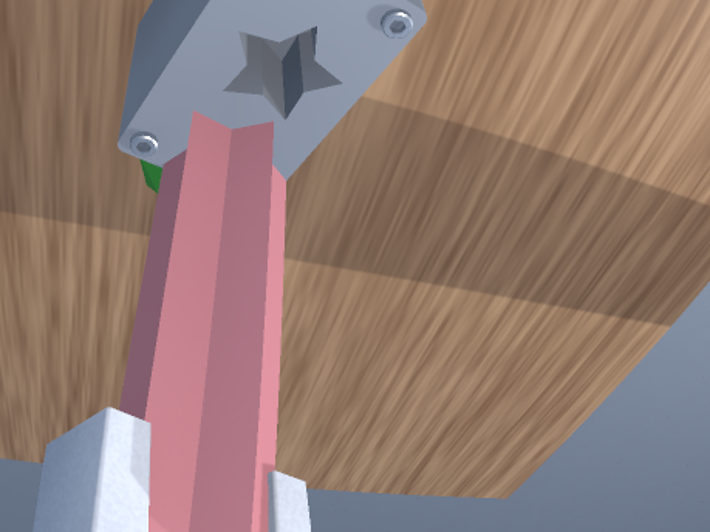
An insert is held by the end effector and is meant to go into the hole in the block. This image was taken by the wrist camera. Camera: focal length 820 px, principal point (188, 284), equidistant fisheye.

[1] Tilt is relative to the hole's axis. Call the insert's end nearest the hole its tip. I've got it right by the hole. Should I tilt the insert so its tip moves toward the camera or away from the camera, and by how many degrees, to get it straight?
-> Tip toward the camera, 1.5°
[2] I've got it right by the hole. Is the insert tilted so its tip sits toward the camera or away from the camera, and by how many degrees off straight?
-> Tip away from the camera, 1.5°
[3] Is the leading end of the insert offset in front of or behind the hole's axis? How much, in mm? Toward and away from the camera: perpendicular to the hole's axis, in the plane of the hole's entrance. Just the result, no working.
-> Behind, 8.6 mm
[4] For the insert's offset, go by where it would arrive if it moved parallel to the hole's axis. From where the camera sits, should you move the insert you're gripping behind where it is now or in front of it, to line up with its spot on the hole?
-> In front
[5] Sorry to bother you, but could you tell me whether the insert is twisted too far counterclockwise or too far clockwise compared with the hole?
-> Clockwise
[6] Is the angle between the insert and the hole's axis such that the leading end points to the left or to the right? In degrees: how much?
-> Right, 3.0°
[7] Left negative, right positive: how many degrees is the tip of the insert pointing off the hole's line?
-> 3.0°
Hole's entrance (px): (281, 71)
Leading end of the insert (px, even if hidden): (227, 153)
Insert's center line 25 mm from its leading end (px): (218, 239)
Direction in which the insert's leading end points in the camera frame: [0.10, -0.76, 0.64]
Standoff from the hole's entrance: 17.6 mm
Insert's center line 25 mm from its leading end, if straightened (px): (225, 241)
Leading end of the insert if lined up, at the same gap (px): (284, 122)
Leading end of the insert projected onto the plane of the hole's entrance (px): (228, 102)
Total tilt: 3.3°
